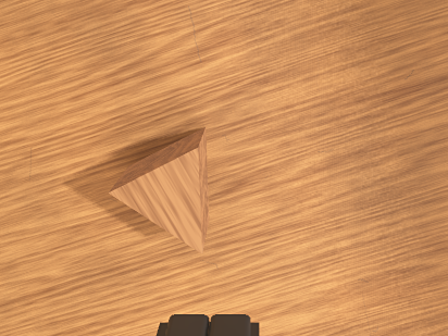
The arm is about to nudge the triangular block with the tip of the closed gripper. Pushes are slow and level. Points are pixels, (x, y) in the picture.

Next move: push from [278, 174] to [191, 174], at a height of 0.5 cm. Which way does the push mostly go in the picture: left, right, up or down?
left

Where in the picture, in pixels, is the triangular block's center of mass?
[175, 184]

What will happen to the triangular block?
It slides along with almost no turn.
